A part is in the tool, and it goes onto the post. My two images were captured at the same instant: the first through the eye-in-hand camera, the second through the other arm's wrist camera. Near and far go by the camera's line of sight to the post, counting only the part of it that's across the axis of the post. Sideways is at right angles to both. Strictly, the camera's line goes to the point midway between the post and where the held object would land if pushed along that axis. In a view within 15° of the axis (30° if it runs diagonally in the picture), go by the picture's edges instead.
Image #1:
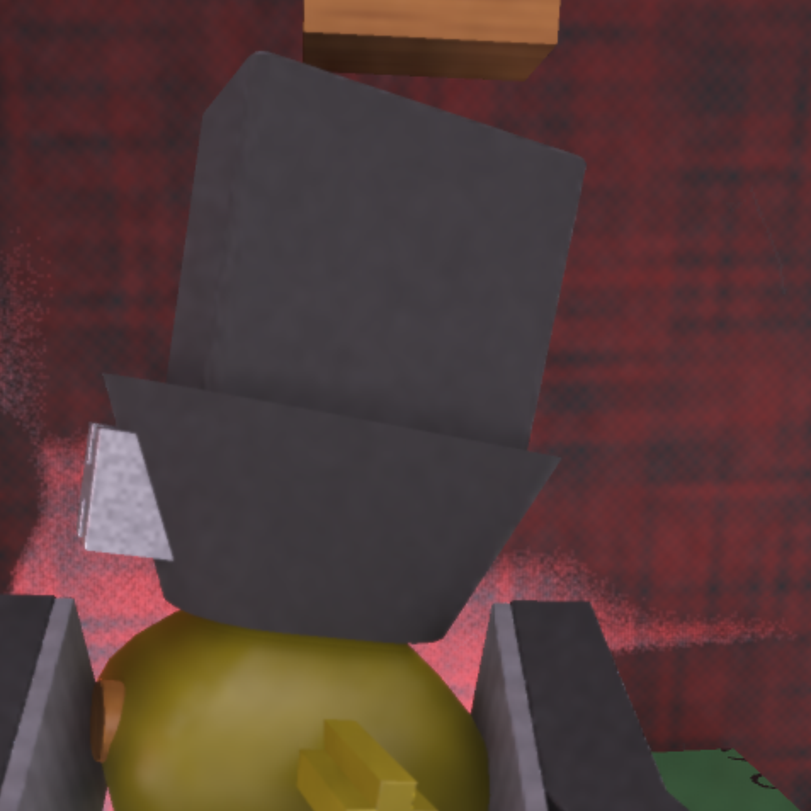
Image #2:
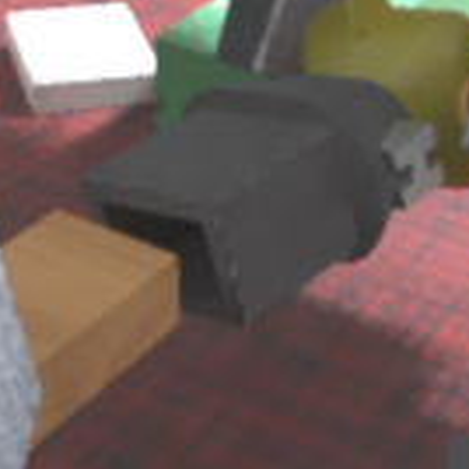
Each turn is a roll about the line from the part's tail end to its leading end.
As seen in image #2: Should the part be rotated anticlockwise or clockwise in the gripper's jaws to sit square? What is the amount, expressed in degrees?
Clockwise, 18°
